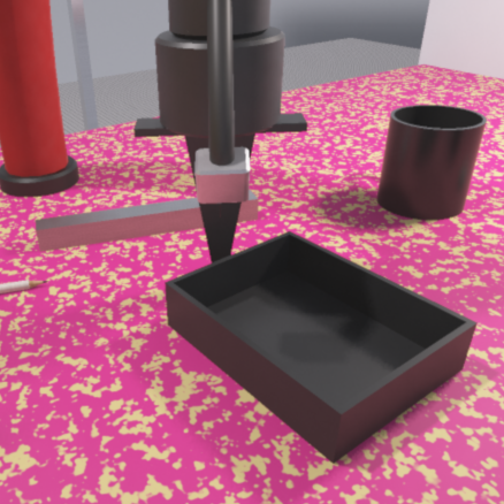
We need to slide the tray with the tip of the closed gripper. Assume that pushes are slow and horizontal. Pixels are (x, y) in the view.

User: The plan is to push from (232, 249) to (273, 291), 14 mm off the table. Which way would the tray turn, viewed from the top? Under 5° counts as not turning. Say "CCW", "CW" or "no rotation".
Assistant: no rotation
